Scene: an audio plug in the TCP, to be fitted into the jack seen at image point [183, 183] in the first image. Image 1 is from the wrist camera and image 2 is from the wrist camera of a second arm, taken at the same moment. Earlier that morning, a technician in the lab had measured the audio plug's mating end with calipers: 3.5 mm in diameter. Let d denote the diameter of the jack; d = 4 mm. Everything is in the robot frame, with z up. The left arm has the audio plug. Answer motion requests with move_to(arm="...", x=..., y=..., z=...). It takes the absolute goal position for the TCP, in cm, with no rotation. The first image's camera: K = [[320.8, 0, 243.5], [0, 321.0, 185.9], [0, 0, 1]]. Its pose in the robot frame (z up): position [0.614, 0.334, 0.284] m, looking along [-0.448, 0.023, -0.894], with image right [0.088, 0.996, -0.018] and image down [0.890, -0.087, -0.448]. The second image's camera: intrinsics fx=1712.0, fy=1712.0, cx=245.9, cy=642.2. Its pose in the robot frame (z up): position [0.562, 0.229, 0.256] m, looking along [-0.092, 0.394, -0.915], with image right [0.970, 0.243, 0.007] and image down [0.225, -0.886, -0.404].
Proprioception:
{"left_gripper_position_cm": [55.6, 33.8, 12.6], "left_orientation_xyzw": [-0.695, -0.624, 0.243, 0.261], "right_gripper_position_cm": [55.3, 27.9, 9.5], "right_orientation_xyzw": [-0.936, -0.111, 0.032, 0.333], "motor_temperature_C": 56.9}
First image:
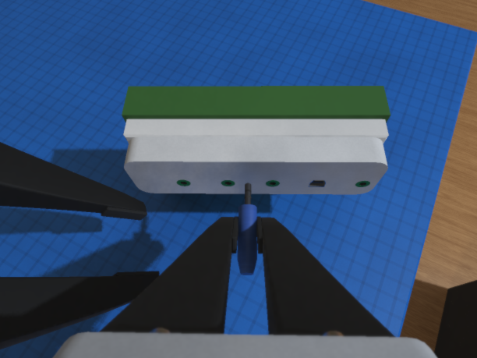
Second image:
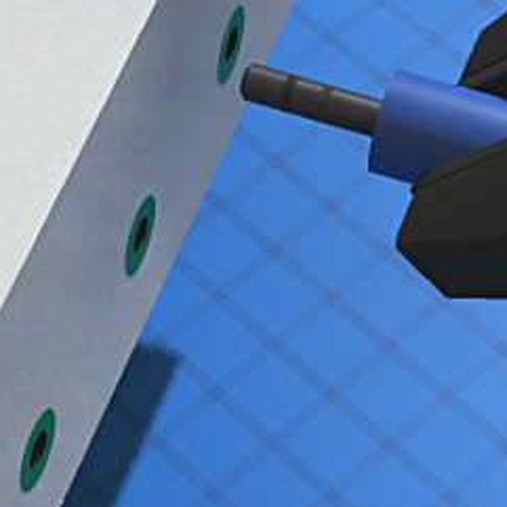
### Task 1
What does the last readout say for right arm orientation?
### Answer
[-0.936, -0.111, 0.032, 0.333]
